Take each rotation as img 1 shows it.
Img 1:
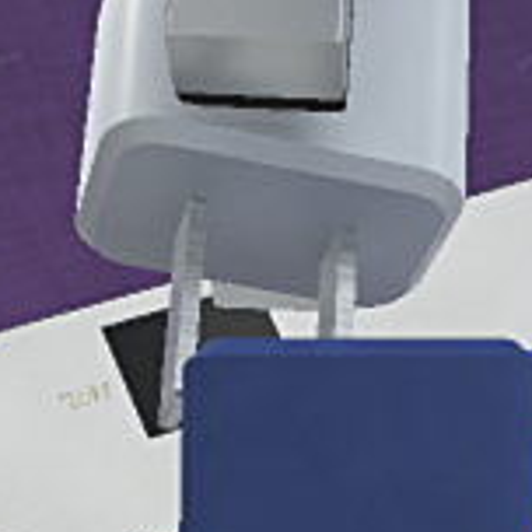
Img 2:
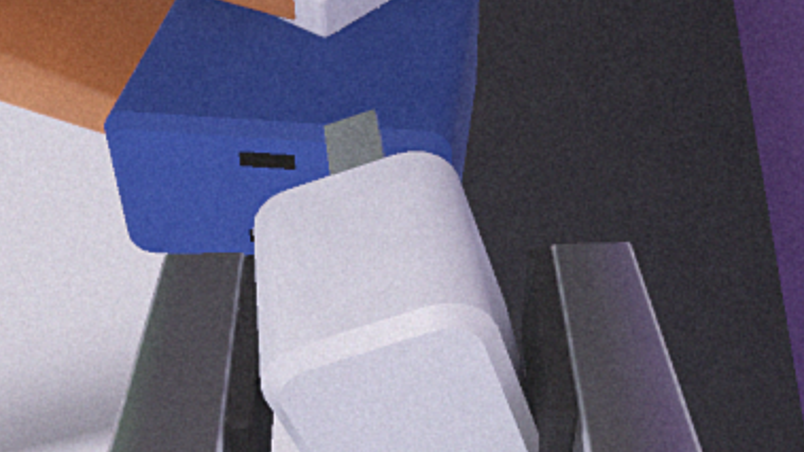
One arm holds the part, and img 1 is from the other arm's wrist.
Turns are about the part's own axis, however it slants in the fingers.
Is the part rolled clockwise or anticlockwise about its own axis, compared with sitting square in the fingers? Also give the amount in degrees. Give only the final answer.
Clockwise, 16.5°
